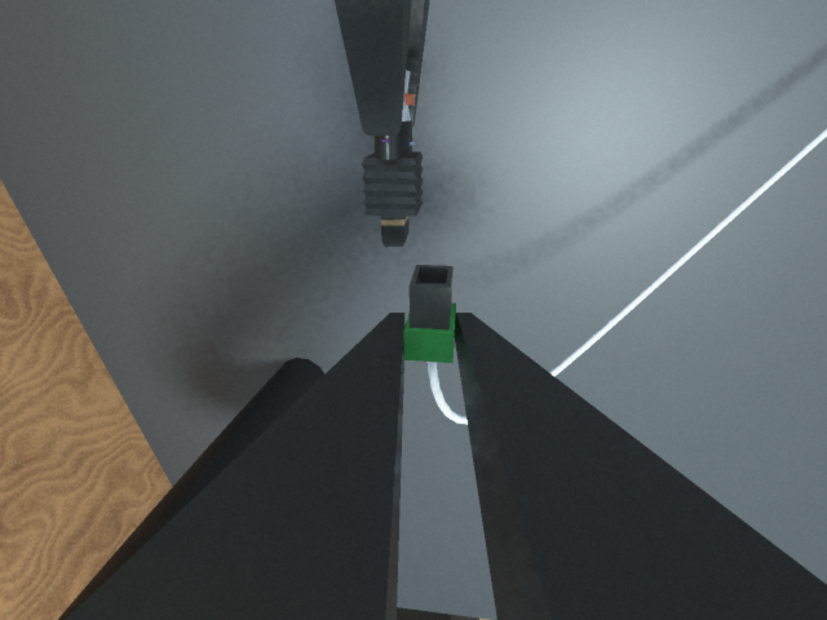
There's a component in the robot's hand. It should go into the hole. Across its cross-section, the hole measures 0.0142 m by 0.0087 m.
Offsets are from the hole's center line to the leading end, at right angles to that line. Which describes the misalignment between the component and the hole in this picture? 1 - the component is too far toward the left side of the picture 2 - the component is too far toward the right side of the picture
1

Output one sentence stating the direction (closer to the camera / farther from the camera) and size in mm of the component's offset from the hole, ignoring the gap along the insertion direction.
The component is 32 mm farther from the camera.

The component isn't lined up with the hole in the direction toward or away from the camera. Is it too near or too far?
Too far
